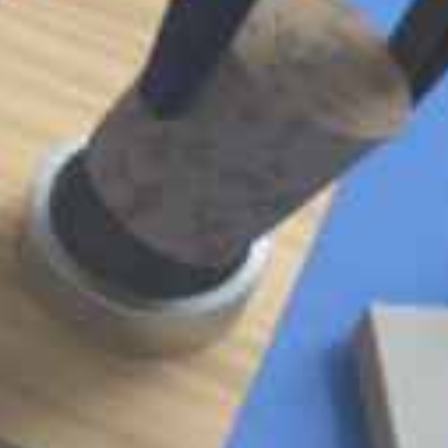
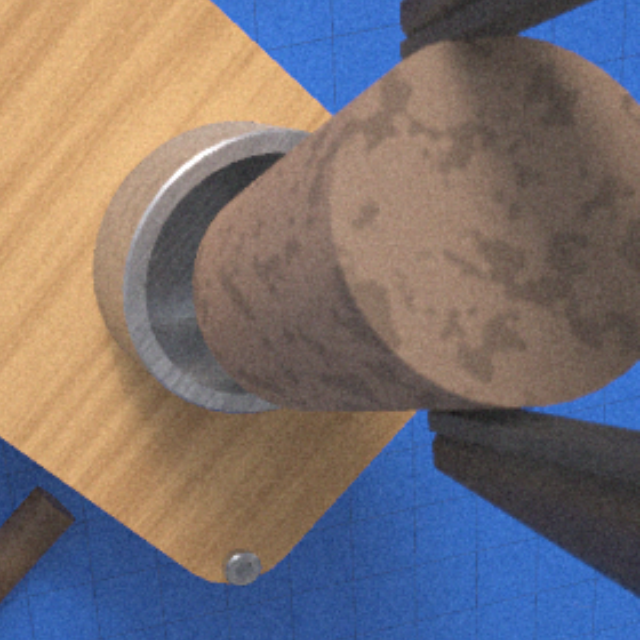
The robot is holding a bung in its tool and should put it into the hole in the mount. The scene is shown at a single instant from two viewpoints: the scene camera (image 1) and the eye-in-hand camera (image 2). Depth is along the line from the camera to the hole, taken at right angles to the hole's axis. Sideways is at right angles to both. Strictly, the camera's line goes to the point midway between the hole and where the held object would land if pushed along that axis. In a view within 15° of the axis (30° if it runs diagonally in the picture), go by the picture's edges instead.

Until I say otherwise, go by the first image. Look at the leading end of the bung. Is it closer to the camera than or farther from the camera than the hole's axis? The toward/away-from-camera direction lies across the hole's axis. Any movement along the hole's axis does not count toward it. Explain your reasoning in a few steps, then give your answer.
The first image: leading end at (166, 190), hole at (150, 216)
The second image: leading end at (308, 292), hole at (264, 278)
Let g be the gap along the axis, d the offset away from the first image's camera, and s the offset to the right in the first image
s ≈ 0.9 mm
In the first image it looks 4.8 mm out along the axis: 0.61 g + 0.79 d = 4.8
In the second image it looks 5.4 mm out along the axis: 0.49 g - 0.86 d + 0.16 s = 5.4
Solving: g = 9.1 mm, d = -0.9 mm
Answer: Closer
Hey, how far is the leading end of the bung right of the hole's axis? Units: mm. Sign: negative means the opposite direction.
0.9
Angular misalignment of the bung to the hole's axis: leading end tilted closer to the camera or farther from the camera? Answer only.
Closer
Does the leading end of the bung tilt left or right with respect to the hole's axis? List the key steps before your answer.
Leading end at (166, 190)
30 mm back along its center line: (284, 76)
If it were straight, that would be at (212, 76)
The difference has a component of 67.3 px right
At about 6.9 px/mm, that's 67.3 / 6.9 = 9.8 mm
Its rear end leans asin(9.8 / 30) = 19° that way, so its leading end points left
Answer: Left
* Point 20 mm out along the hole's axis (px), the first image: (178, 144)
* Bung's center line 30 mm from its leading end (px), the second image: (462, 235)
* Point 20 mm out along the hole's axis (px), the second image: (344, 315)
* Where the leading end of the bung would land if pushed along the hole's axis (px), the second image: (274, 276)
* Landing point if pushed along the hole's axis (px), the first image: (153, 222)
